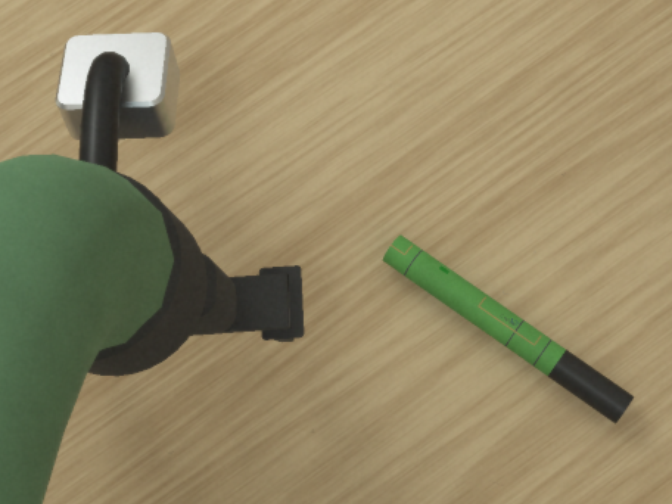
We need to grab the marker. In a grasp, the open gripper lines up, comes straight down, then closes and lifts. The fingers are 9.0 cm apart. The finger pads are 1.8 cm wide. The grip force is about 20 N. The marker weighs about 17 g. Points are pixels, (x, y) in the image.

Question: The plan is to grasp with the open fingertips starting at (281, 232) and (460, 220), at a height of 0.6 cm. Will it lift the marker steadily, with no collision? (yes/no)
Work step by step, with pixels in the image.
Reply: Way in: clear.
The fingers overlap it by 0.8 cm from their tips.
They only catch its edge, so the first finger pushes it aside.
Answer: no
